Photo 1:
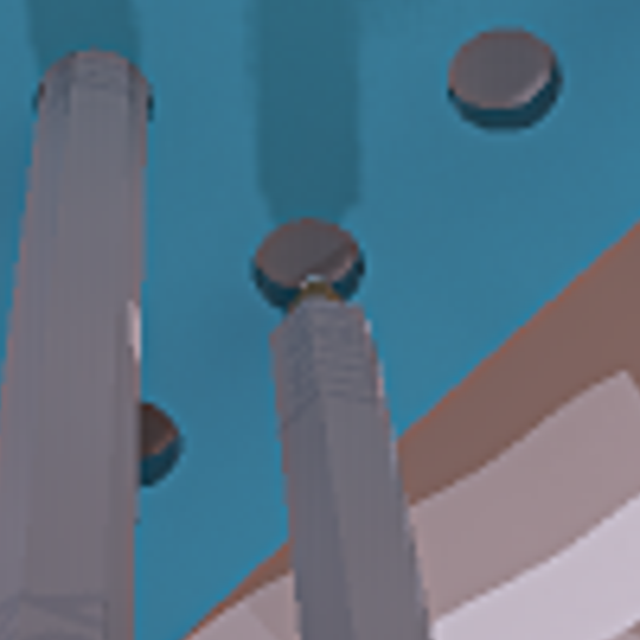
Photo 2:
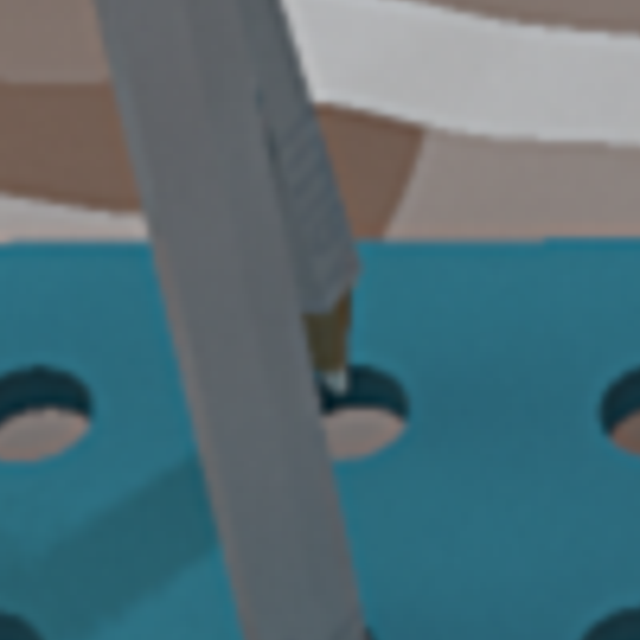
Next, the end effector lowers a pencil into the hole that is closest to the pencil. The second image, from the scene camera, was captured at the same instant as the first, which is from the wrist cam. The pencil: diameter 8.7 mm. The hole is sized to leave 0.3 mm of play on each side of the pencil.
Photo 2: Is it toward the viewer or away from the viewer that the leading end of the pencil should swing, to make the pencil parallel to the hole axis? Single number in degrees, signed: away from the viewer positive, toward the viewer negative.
-2
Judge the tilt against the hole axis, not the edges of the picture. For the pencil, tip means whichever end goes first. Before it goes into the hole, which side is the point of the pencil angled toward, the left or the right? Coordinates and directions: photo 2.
It's angled toward the right.
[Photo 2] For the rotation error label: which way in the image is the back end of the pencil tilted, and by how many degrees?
Left, 4°
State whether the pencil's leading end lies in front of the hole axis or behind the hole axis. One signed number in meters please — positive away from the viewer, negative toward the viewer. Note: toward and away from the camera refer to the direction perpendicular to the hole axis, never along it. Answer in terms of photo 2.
0.000
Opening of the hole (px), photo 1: [308, 268]
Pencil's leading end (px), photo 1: [313, 279]
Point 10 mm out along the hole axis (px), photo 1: [314, 322]
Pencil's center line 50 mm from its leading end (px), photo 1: [358, 576]
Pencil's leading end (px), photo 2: [339, 389]
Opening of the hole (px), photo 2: [345, 411]
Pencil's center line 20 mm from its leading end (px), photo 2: [283, 212]
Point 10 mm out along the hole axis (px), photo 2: [327, 320]
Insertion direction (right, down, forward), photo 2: [-0.01, 0.66, 0.75]
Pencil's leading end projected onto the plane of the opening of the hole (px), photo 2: [343, 409]
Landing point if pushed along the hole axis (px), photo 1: [311, 267]
